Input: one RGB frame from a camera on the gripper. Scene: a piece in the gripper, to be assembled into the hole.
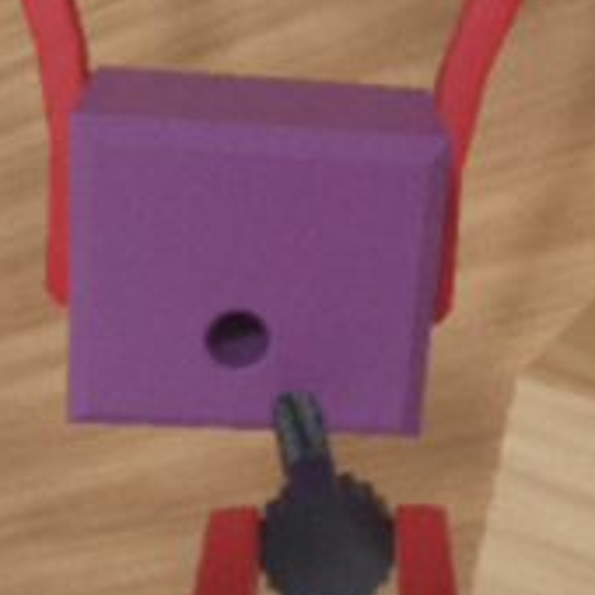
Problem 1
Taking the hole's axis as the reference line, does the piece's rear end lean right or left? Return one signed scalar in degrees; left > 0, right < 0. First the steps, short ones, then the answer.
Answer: Tip at [294, 410]
20 mm back along its center line: [318, 505]
If it were straight, that would be at [299, 508]
The difference has a component of 19.2 px right
At about 11.18 px/mm, that's 19.2 / 11.18 = 1.7 mm
Its rear end leans asin(1.7 / 20) = 5° that way, so its tip points left
=> -5
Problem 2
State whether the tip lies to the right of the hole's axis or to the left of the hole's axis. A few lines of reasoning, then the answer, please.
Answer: Tip at [294, 410], hole at [238, 341]
Gap along the axis ≈ 2.9 mm
Pushed straight in, it lands at [294, 398]
Its miss has a component of 56.0 px right
Scale that way ≈ 9.62 px/mm
Offset = 56.0 / 9.62 = 5.8 mm
=> right
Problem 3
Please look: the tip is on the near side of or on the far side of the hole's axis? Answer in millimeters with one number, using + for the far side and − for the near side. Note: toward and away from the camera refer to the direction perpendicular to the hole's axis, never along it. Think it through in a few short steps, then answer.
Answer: Tip at [294, 410], hole at [238, 341]
Gap along the axis ≈ 2.9 mm
Pushed straight in, it lands at [294, 398]
Its miss has a component of 56.9 px to the far side
Scale that way ≈ 8.77 px/mm
Offset = 56.9 / 8.77 = 6.5 mm
=> 6.5
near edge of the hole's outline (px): [237, 312]
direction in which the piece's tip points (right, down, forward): [-0.16, -0.34, 0.93]
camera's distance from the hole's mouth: 14.0 cm
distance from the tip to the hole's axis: 8.7 mm
